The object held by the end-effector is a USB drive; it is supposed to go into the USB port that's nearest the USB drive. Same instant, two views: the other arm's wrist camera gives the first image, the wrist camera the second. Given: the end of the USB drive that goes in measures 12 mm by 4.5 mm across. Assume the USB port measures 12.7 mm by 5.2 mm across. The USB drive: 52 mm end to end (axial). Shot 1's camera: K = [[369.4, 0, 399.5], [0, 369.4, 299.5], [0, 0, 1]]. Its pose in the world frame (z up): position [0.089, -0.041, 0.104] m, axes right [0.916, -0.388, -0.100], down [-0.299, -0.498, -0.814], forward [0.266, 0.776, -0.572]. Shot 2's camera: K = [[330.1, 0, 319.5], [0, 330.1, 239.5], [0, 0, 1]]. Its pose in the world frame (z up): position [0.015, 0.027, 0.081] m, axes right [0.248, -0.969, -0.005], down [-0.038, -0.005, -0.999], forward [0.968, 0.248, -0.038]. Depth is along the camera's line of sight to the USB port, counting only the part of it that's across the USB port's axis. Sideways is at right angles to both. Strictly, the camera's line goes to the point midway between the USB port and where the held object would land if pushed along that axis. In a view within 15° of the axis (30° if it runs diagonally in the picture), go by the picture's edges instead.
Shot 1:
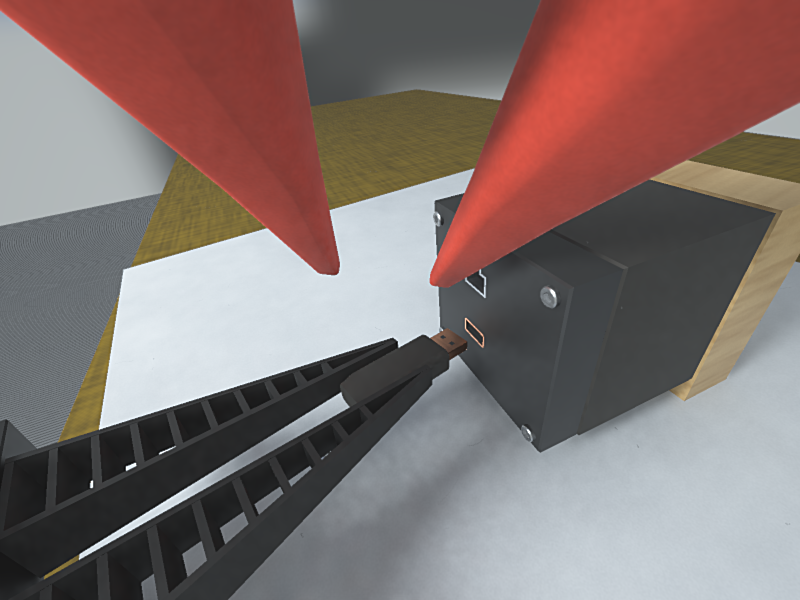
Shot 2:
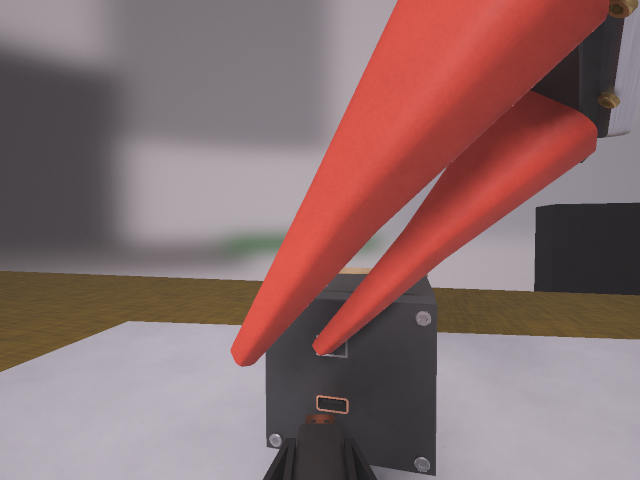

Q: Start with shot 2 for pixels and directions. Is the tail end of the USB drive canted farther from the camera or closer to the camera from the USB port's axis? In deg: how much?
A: 8° closer
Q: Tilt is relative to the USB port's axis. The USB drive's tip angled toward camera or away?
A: away
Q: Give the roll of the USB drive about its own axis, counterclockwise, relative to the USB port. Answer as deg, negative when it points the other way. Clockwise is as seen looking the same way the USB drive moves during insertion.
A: 0
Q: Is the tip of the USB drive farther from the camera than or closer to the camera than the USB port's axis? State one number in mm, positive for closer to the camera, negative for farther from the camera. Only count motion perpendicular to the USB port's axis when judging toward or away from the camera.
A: -5
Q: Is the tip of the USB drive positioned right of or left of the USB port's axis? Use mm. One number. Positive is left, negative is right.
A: +2
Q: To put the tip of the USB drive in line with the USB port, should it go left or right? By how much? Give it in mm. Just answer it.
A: 2 mm right
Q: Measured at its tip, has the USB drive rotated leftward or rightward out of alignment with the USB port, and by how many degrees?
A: Leftward, 12°
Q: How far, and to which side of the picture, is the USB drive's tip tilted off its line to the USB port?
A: 12° to the left
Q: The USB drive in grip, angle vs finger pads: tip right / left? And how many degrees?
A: 0°
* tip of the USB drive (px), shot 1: [457, 338]
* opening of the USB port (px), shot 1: [474, 332]
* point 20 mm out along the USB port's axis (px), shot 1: [430, 348]
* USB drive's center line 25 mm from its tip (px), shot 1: [410, 366]
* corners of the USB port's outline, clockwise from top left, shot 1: [465, 318], [483, 336], [482, 346], [465, 328]
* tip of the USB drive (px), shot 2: [320, 419]
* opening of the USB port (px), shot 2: [332, 404]
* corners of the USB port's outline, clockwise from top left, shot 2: [318, 396], [346, 400], [346, 412], [318, 408]
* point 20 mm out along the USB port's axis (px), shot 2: [320, 432]
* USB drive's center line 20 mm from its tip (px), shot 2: [320, 449]
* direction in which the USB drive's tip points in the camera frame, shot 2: [0.00, 0.00, 1.00]
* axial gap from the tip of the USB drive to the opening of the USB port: 6 mm
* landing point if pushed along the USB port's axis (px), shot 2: [323, 412]
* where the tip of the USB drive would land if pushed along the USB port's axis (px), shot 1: [468, 334]
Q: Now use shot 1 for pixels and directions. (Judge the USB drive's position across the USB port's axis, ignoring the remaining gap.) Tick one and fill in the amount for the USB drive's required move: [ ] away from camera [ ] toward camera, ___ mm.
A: Toward camera, 6 mm
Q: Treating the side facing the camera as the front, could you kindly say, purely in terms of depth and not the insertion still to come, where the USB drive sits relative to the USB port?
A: Behind it
